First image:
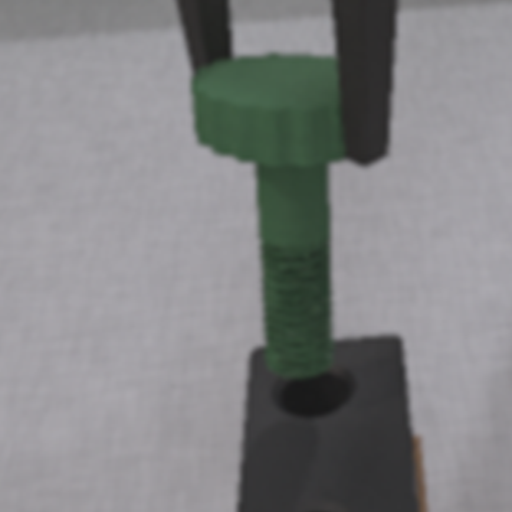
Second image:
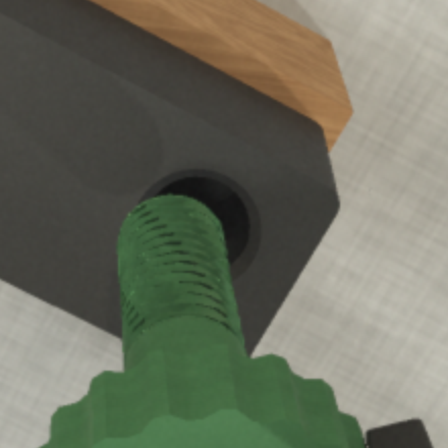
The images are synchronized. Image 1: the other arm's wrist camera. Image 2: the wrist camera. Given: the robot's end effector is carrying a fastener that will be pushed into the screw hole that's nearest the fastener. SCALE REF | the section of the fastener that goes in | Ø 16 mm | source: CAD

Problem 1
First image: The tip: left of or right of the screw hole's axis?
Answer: Left

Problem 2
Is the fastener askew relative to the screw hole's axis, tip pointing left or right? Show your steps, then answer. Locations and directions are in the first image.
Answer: Tip at (299, 361)
50 mm back along its center line: (291, 156)
If it were straight, that would be at (264, 176)
The difference has a component of 31.0 px right
At about 4.96 px/mm, that's 31.0 / 4.96 = 6.2 mm
Its tail end leans asin(6.2 / 50) = 7° that way, so its tip points left
Answer: Left

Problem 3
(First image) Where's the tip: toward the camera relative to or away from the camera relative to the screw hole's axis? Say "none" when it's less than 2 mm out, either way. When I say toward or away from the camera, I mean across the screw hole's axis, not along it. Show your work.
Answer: The first image: tip at (299, 361), screw hole at (313, 388)
The second image: tip at (170, 239), screw hole at (196, 231)
Let g be the gap along the axis, d the offset away from the first image's camera, and s the offset to the right in the first image
s ≈ -2.0 mm
In the first image it looks 6.9 mm out along the axis: 0.74 g + 0.67 d = 6.9
In the second image it looks -3.8 mm across the axis (right is positive): 0.96 d - 0.27 s = -3.8
Solving: g = 13.4 mm, d = -4.5 mm
Answer: Toward

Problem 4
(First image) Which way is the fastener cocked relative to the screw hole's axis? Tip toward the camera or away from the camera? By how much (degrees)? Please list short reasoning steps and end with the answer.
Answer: Tip at (299, 361)
50 mm back along its center line: (291, 156)
If it were straight, that would be at (264, 176)
The difference has a component of 20.5 px away from the camera
At about 2.55 px/mm, that's 20.5 / 2.55 = 8.0 mm
Its tail end leans asin(8.0 / 50) = 9° that way, so its tip points toward the camera
Answer: 9° toward

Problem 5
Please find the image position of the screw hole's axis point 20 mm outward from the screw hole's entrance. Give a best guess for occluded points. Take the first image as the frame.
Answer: (302, 325)

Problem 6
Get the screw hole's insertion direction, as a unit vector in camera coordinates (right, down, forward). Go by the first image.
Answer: [0.03, 0.74, 0.67]

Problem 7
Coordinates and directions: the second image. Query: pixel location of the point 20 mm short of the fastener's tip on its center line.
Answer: (179, 313)

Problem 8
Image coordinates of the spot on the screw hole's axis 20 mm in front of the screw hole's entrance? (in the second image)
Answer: (192, 277)

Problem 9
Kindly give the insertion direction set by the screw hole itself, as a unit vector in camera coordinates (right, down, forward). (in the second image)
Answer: [0.03, -0.35, 0.94]

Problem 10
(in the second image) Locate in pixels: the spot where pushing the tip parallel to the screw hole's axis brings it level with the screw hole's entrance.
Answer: (174, 210)

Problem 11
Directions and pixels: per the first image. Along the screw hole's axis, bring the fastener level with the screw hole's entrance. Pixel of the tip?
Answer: (307, 402)

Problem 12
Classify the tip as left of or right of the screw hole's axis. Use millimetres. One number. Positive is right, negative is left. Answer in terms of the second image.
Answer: -3.9

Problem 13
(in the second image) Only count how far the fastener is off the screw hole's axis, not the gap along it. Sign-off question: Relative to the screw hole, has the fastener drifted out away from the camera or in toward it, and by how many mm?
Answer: In toward the camera, 3.1 mm

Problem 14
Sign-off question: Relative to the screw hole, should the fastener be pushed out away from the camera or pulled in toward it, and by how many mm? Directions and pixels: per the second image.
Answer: Out away from the camera, 3.1 mm
